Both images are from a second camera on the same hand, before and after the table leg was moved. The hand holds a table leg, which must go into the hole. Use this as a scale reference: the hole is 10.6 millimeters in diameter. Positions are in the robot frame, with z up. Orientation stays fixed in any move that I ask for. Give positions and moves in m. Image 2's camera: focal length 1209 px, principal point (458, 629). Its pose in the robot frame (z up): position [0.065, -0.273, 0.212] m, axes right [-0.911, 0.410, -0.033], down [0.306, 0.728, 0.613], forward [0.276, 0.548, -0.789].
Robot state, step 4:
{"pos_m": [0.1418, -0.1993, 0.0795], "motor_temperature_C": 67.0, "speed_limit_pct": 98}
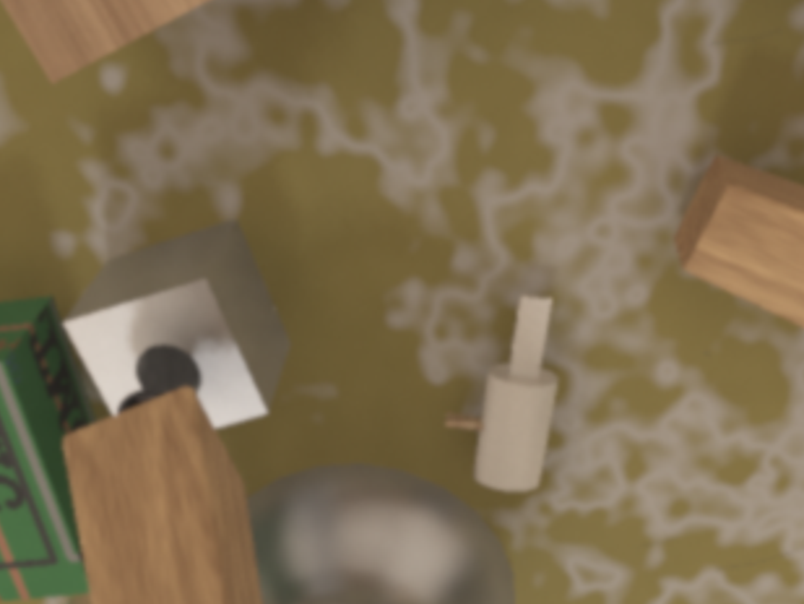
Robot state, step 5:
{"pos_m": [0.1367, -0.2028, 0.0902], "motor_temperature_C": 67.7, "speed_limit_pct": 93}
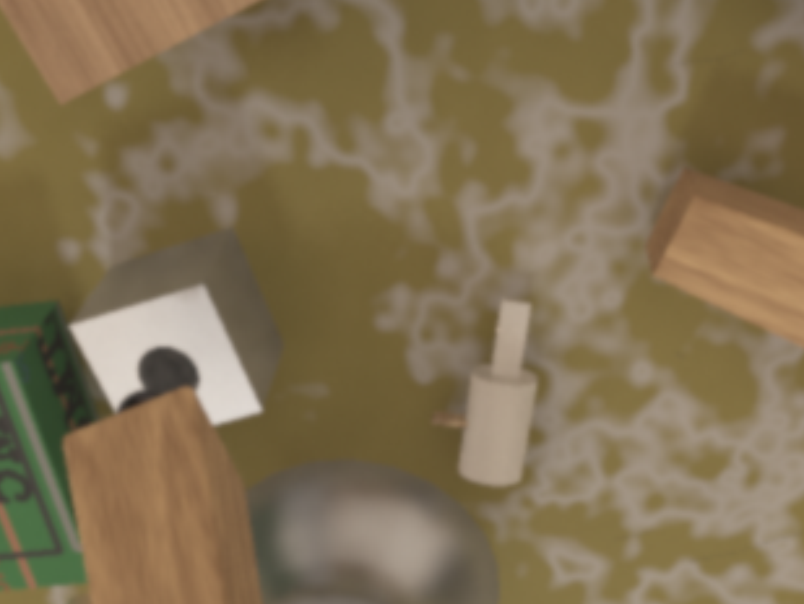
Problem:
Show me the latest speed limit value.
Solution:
93%
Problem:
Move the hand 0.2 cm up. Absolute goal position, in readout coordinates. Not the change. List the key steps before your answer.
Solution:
Now at [0.1367, -0.2028, 0.0902]
Move by [0.0000, 0.0000, 0.0020]
x: 0.1367 + 0.0000 = 0.1367
y: -0.2028 + 0.0000 = -0.2028
z: 0.0902 + 0.0020 = 0.0922
So: [0.1367, -0.2028, 0.0922]
